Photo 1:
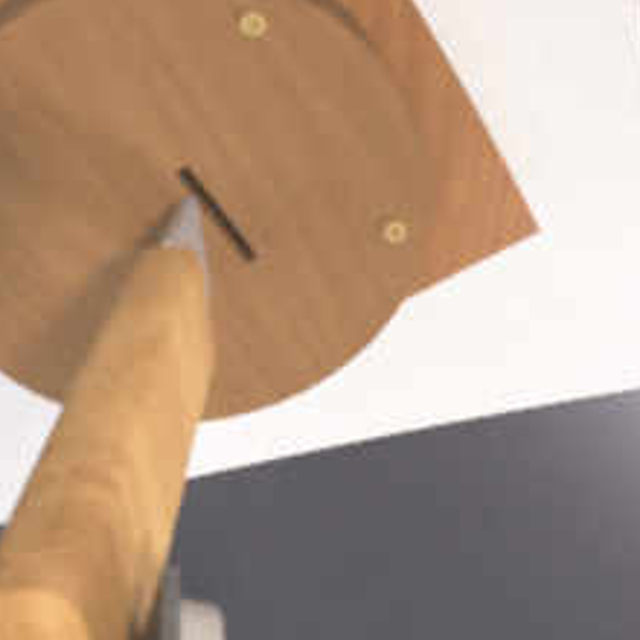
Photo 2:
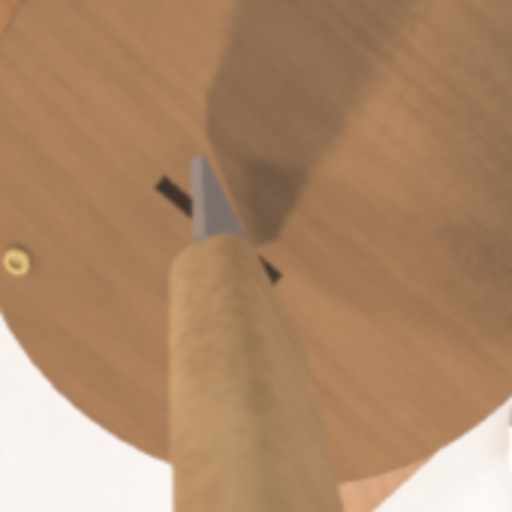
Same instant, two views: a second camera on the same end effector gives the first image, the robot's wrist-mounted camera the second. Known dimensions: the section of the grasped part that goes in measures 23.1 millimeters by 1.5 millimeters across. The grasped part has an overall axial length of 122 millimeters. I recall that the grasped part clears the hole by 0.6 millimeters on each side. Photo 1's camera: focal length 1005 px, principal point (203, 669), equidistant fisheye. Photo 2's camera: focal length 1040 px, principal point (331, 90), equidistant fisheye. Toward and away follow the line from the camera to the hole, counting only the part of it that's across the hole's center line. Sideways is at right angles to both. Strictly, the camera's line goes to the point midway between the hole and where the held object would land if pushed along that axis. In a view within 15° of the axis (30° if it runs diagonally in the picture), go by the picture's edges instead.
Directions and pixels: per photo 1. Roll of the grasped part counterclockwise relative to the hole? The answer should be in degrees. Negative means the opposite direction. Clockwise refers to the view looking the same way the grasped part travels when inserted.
-26

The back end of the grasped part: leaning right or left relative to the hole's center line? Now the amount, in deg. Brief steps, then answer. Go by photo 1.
Tip at (201, 243)
50 mm back along its center line: (161, 352)
If it were straight, that would be at (213, 399)
The difference has a component of 47.2 px left
At about 6.78 px/mm, that's 47.2 / 6.78 = 7.0 mm
Its back end leans asin(7.0 / 50) = 8° that way, so its tip points right
=> Left, 8 deg

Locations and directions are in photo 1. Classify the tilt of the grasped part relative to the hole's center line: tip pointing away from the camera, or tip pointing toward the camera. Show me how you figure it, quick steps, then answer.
Tip at (201, 243)
50 mm back along its center line: (161, 352)
If it were straight, that would be at (213, 399)
The difference has a component of 46.3 px toward the camera
At about 5.45 px/mm, that's 46.3 / 5.45 = 8.5 mm
Its back end leans asin(8.5 / 50) = 10° that way, so its tip points away from the camera
=> Away

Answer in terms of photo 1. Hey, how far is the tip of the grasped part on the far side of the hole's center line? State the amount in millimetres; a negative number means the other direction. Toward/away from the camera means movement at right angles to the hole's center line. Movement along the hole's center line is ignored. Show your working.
Photo 1: tip at (201, 243), hole at (217, 215)
Photo 2: tip at (227, 205), hole at (219, 231)
Let g be the gap along the axis, d the offset away from photo 1's camera, and s the offset to the right in photo 1
s ≈ -3.5 mm
In photo 1 it looks 5.0 mm out along the axis: 0.45 g + 0.89 d + 0.02 s = 5.0
In photo 2 it looks -4.2 mm out along the axis: 0.35 g - 0.65 d + 0.67 s = -4.2
Solving: g = 2.7 mm, d = 4.3 mm
=> 4.3
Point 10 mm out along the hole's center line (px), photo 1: (220, 239)
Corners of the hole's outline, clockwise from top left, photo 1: (174, 173), (186, 165), (258, 257), (246, 264)
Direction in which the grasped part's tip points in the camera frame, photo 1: [0.12, -0.68, 0.72]
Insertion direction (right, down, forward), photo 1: [-0.04, -0.79, 0.61]
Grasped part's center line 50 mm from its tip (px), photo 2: (249, 388)
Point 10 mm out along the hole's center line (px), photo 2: (208, 253)
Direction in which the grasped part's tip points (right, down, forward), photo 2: [-0.14, -0.29, 0.95]
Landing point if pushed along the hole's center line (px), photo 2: (230, 200)
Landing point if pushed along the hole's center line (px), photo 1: (200, 237)

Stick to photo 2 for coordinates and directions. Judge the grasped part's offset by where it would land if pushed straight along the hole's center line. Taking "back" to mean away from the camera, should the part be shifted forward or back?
back
